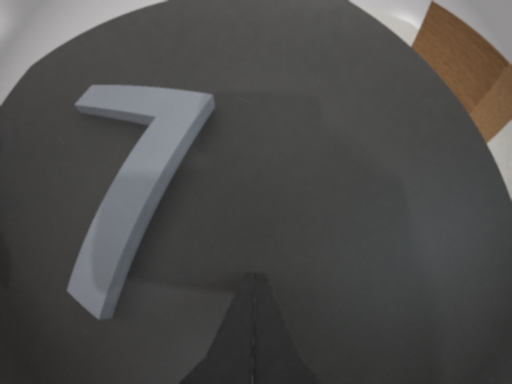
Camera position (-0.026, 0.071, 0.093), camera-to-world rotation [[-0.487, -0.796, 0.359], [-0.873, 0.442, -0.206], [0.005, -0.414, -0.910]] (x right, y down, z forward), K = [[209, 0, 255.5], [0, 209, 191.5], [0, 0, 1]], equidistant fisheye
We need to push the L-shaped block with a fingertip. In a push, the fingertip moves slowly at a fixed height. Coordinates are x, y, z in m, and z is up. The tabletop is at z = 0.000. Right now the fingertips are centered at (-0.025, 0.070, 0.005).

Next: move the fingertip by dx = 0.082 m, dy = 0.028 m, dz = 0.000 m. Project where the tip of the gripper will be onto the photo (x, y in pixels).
(141, 160)

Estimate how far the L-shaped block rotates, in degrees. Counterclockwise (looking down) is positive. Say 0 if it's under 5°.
0
